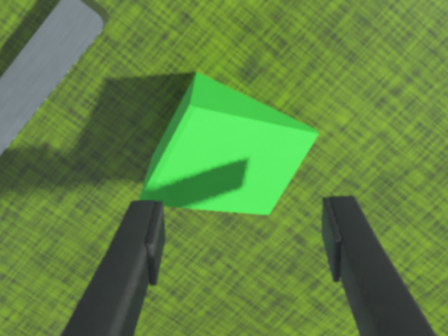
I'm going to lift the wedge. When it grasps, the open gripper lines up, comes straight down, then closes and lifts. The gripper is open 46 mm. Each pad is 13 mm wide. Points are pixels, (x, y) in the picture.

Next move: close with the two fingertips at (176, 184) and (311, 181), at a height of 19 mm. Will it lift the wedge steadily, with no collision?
No
